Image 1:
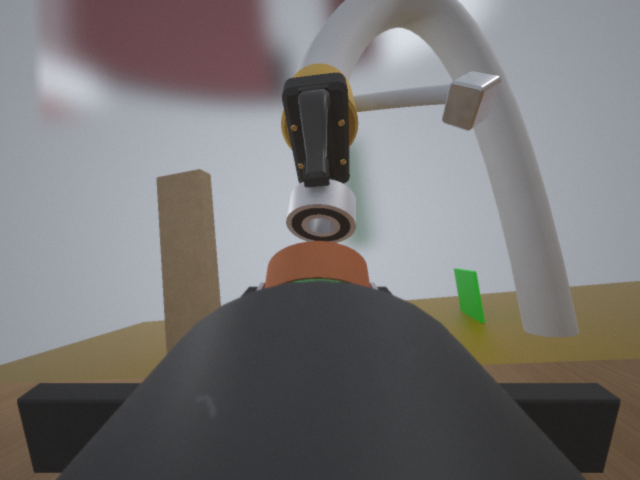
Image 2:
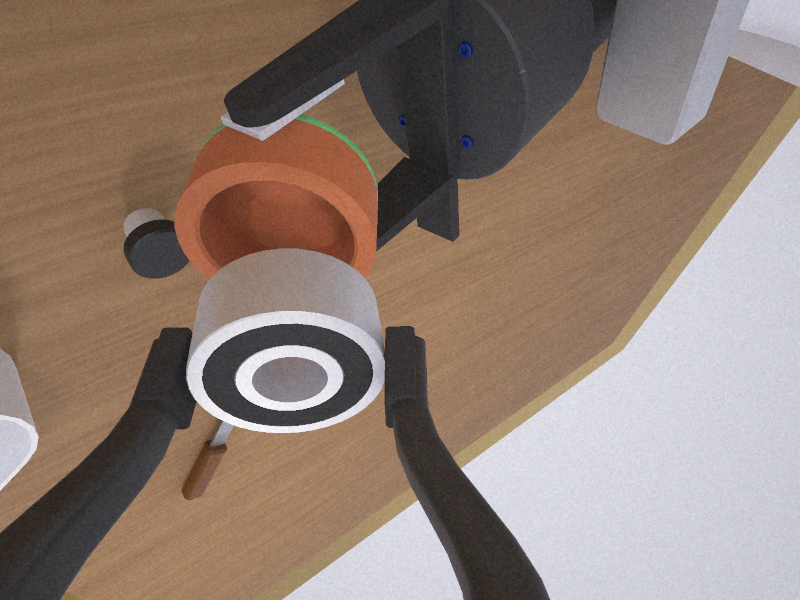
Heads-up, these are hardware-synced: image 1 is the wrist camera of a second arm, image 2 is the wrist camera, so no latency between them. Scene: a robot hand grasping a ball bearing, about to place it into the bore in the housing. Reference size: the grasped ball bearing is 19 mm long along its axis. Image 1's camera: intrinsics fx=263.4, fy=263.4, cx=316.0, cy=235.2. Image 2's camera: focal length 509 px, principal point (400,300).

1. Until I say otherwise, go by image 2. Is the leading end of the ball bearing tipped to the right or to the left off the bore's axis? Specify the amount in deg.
left, 6°
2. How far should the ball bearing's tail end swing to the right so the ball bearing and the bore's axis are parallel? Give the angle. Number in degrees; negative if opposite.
-6
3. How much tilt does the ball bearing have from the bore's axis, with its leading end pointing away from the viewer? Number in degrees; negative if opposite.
8
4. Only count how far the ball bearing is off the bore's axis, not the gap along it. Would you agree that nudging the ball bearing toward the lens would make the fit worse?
Yes
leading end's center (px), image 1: (320,226)
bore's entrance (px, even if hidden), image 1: (317,272)
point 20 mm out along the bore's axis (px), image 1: (317,244)
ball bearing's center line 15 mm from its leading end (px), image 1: (322,206)
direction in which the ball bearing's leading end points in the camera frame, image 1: [-0.08, 0.84, -0.53]
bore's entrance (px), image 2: (278,244)
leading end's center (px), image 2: (290,317)
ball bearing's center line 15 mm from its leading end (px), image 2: (290,366)
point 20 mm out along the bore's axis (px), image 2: (266,300)
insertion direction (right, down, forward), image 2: [0.00, -0.77, 0.64]
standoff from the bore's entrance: 27.4 mm
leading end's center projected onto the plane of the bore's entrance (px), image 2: (304,237)
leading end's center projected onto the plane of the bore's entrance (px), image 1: (321,264)
